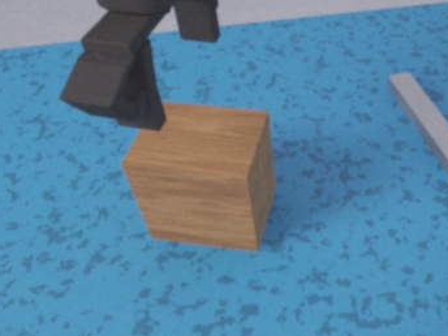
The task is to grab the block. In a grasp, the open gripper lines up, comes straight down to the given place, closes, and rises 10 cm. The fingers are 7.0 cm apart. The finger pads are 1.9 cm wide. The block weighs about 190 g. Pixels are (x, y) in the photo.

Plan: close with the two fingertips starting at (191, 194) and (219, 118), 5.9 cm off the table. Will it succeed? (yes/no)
yes
